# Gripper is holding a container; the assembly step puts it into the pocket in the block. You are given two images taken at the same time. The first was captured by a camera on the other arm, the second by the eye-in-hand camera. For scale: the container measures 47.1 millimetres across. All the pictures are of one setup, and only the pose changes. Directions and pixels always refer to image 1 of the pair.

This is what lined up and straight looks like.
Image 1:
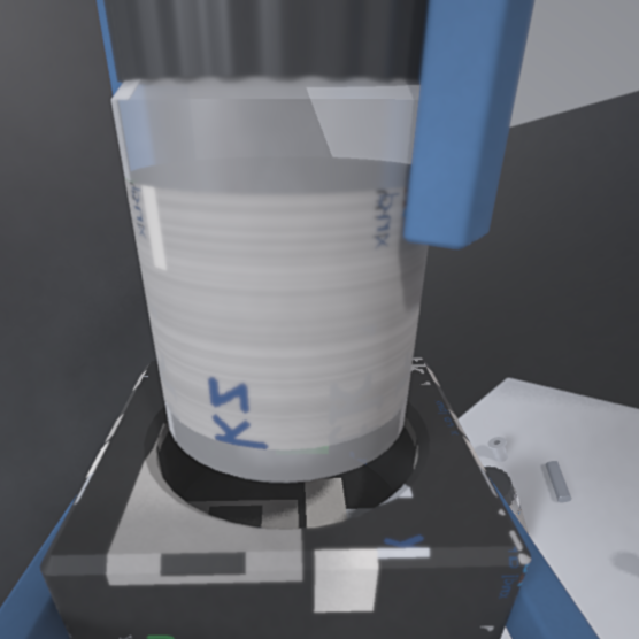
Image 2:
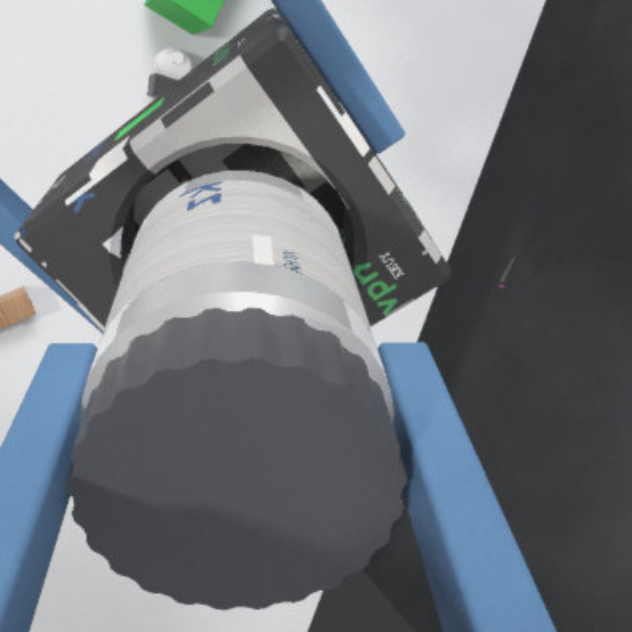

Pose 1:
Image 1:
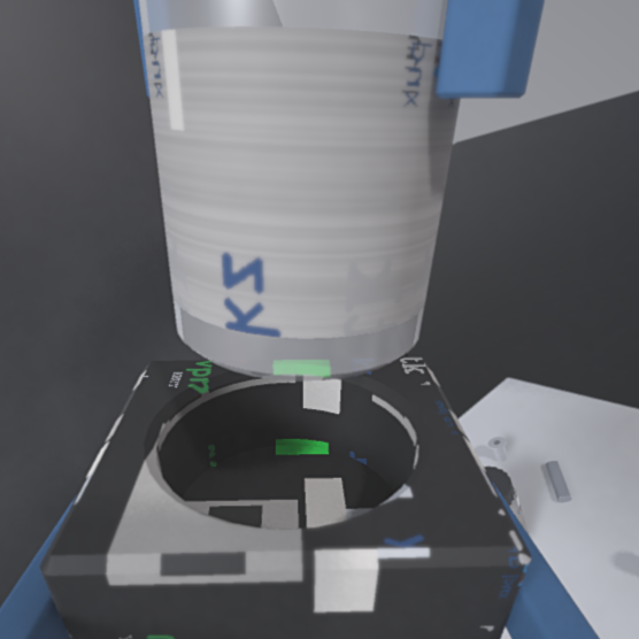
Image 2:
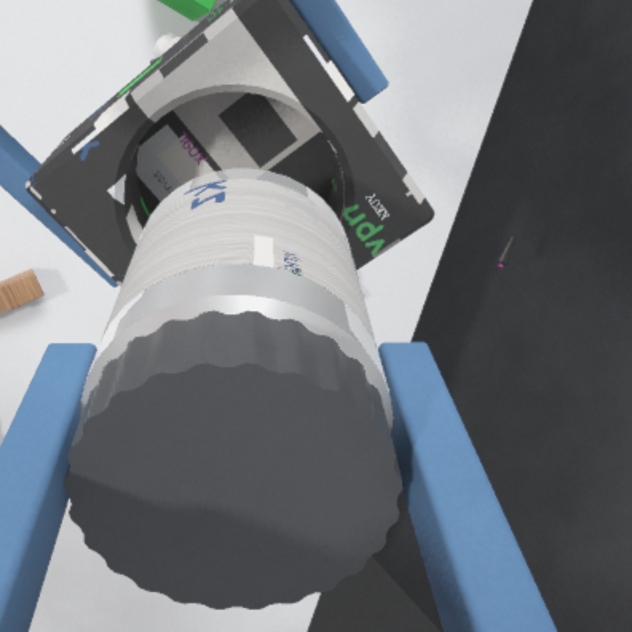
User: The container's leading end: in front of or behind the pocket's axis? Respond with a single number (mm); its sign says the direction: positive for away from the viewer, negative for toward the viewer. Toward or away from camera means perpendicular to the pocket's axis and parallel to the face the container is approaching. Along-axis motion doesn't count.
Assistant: 6.8

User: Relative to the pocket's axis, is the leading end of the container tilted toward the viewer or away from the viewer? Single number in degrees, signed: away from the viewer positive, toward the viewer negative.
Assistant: 0

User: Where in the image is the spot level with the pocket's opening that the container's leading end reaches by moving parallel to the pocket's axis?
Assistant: [298, 409]

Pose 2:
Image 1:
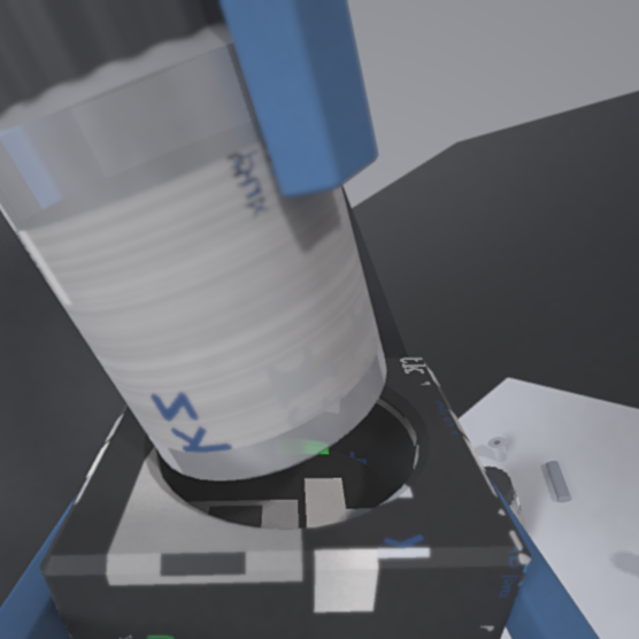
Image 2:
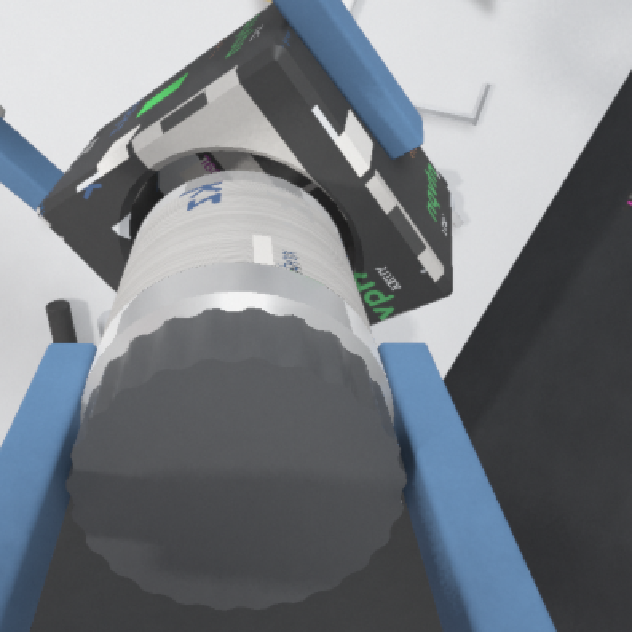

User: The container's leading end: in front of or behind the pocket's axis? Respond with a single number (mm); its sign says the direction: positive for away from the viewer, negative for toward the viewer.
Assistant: -0.8

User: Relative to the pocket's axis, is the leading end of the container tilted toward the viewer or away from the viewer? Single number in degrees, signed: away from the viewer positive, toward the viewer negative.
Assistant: 3

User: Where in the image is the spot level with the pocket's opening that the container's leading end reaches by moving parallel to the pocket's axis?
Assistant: [273, 429]

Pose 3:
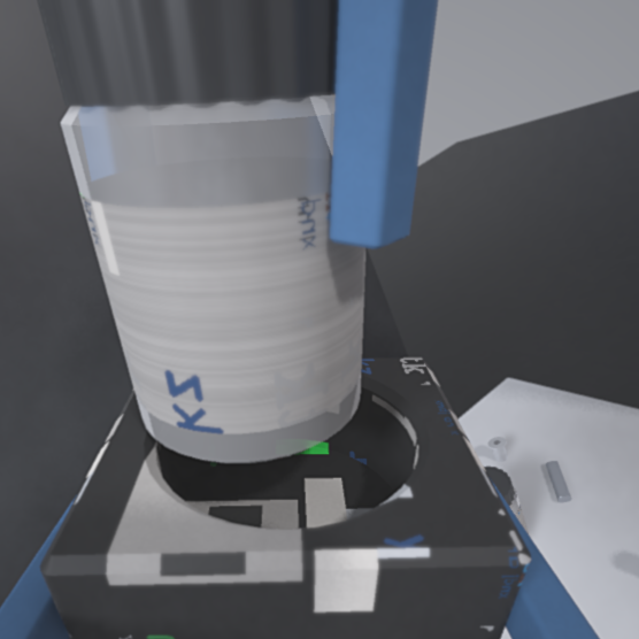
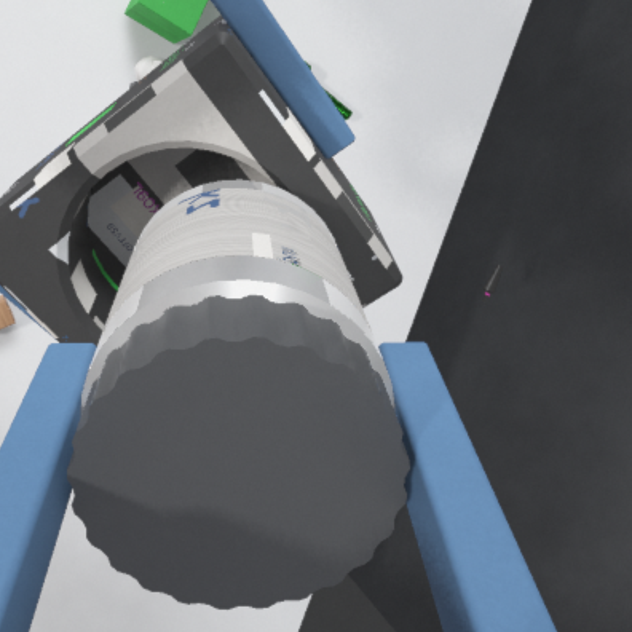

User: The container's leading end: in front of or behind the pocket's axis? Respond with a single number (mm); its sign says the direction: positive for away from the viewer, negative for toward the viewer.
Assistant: 8.6

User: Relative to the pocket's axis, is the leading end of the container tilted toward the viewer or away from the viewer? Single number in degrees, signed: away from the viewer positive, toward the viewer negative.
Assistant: 2

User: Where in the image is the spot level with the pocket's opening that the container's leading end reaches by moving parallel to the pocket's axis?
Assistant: [253, 406]

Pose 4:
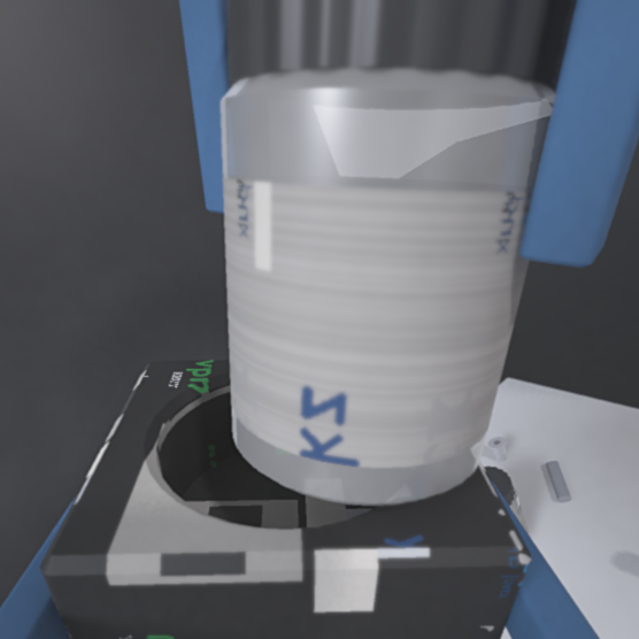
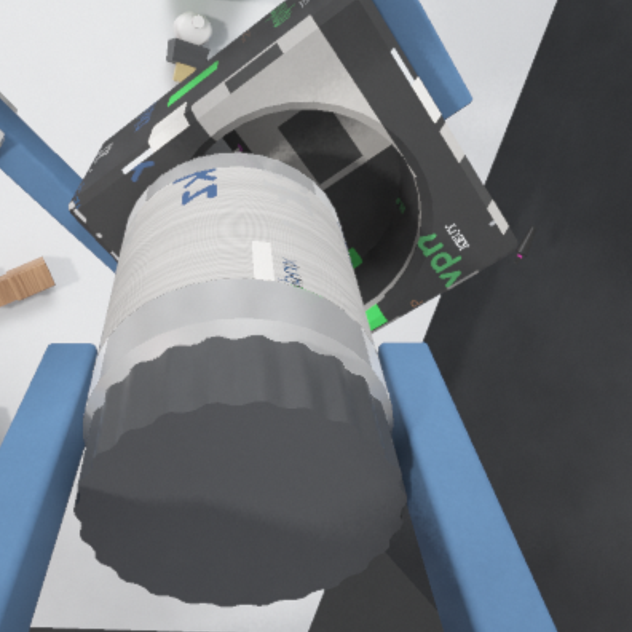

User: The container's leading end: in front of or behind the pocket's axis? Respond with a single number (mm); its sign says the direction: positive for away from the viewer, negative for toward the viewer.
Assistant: -5.8

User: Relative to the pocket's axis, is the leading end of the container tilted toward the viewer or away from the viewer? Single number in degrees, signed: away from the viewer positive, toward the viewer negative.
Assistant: -5

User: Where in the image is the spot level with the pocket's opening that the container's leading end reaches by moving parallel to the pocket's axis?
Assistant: [353, 445]
